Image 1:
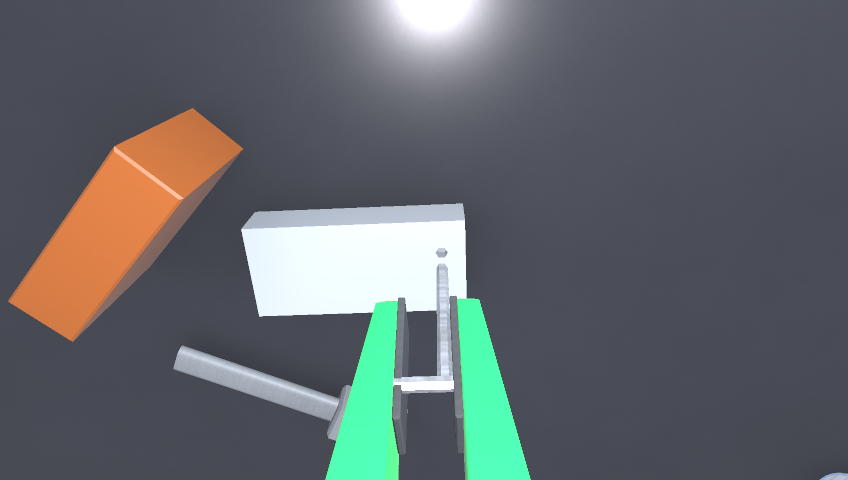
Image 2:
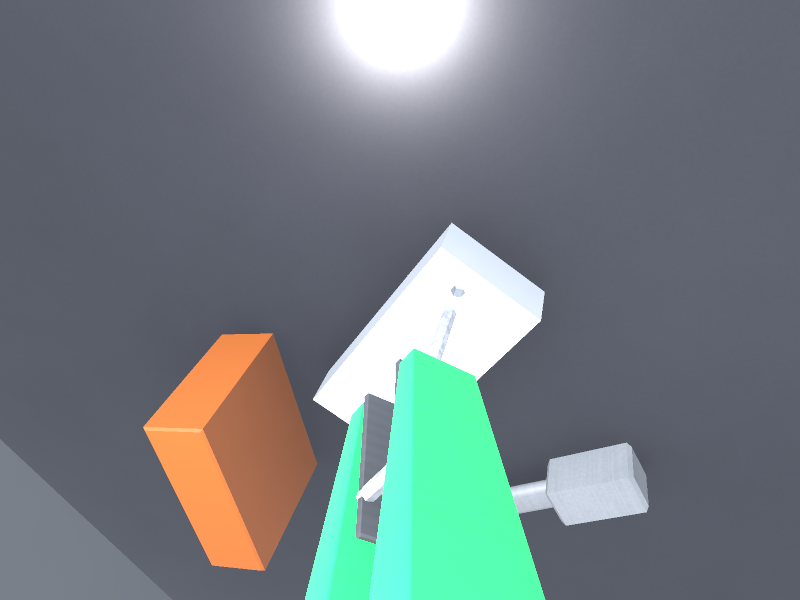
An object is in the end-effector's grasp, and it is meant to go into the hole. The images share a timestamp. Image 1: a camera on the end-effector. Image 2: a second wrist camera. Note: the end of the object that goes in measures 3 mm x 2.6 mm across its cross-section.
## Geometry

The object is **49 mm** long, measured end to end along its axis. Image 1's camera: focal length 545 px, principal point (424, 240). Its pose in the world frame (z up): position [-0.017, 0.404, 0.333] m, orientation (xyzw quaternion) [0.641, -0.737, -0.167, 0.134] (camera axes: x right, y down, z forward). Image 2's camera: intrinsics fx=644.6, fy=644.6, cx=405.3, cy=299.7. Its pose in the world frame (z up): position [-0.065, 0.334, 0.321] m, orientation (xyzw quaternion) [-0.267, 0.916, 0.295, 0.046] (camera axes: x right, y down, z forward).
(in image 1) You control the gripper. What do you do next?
It's lined up and straight, so push it straight in.
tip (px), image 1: (442, 267)
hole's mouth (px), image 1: (441, 252)
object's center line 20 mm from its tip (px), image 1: (443, 307)
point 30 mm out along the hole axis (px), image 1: (443, 309)
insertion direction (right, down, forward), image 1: [0.02, -0.42, 0.91]
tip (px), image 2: (449, 312)
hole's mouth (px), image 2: (457, 291)
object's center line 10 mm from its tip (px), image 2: (440, 337)
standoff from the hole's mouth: 9.3 mm
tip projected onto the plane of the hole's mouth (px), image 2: (457, 291)
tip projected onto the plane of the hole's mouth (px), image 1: (441, 252)
